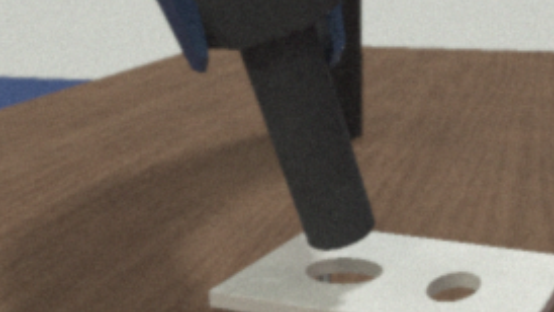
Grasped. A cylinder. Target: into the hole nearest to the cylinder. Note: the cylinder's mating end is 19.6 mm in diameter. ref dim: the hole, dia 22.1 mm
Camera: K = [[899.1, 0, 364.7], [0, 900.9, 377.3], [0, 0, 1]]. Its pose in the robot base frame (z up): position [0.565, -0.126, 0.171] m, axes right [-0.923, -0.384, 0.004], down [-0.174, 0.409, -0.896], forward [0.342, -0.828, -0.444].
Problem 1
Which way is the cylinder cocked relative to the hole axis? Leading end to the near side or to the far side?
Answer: far side
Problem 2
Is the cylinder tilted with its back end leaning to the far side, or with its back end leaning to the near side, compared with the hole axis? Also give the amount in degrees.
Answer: near side, 7 deg
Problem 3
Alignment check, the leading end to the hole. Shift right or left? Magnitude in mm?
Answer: right, 0.4 mm
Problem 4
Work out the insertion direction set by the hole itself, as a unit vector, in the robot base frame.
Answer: [0.00, 0.00, -1.00]
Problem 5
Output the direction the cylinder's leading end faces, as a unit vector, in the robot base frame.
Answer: [-0.22, -0.22, -0.95]
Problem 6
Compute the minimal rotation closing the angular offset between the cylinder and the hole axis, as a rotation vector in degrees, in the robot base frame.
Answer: [13, -13, 0]
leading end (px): [342, 234]
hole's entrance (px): [344, 270]
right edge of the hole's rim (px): [383, 270]
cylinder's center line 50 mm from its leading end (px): [282, 54]
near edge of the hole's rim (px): [344, 284]
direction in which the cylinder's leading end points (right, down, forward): [0.28, 0.80, 0.53]
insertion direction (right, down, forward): [0.00, 0.90, 0.44]
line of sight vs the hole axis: 70 deg
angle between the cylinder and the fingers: 49 deg
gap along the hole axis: 10.4 mm
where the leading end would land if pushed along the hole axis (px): [342, 270]
